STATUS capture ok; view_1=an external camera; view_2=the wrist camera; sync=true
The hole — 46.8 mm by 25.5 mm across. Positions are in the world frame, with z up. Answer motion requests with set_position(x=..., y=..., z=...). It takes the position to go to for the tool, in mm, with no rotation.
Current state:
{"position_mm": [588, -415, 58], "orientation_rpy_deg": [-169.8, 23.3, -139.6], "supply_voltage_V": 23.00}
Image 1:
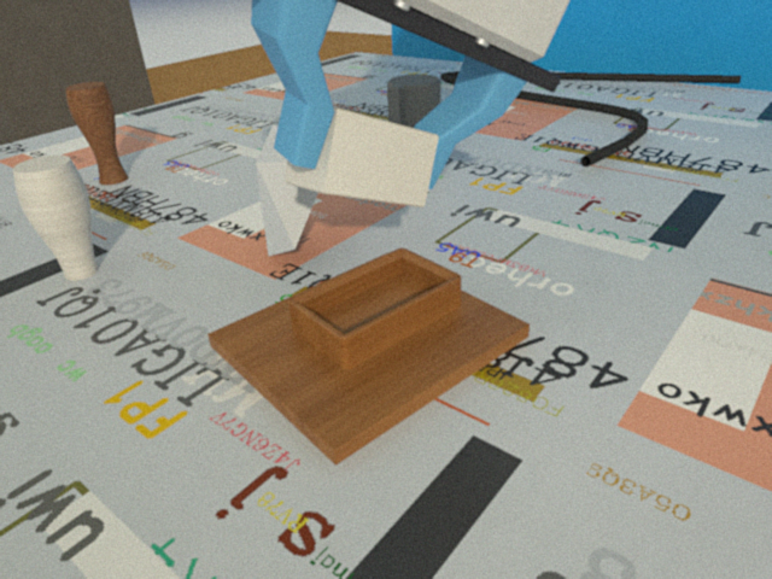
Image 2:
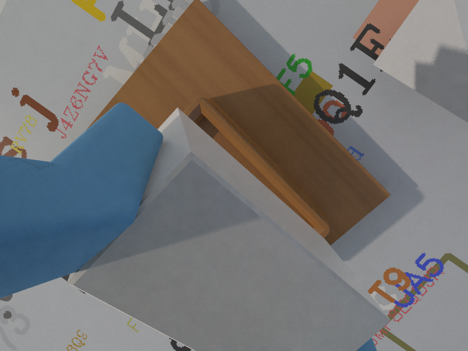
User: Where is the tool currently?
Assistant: [588, -415, 58]
